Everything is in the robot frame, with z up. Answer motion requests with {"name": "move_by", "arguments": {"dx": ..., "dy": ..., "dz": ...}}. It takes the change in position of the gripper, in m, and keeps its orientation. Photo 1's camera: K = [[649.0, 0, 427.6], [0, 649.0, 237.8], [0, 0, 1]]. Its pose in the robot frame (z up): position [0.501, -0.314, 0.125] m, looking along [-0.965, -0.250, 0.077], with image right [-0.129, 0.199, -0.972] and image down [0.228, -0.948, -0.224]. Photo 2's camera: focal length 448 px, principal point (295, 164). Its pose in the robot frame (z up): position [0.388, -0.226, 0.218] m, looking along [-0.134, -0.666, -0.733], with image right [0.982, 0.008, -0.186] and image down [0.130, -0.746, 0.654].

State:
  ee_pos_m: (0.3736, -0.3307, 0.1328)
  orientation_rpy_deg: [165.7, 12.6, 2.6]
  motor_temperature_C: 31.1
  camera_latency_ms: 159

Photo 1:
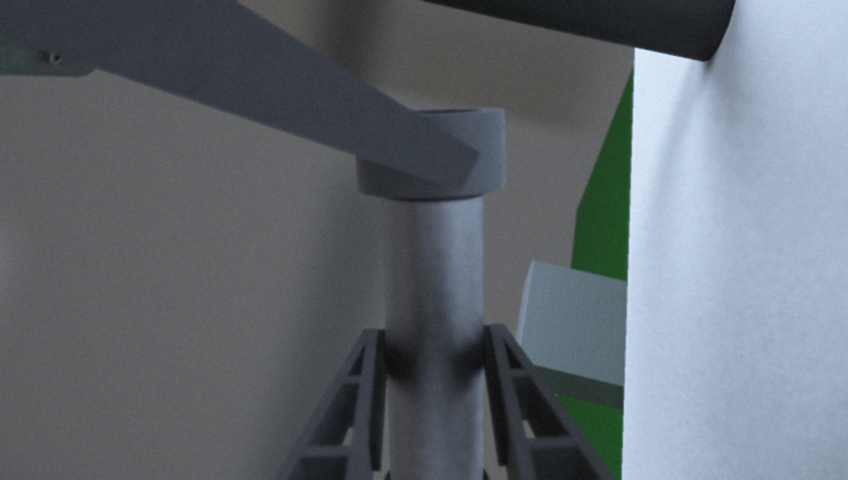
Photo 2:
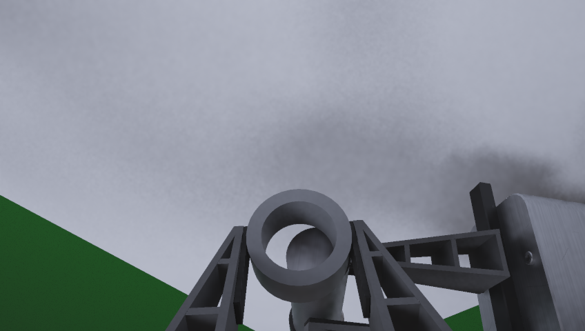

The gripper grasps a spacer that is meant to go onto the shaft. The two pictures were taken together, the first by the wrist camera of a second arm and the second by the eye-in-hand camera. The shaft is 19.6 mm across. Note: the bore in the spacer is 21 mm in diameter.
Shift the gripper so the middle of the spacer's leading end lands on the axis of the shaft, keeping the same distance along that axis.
{"name": "move_by", "arguments": {"dx": 0.0055, "dy": 0.0002, "dz": -0.0008}}
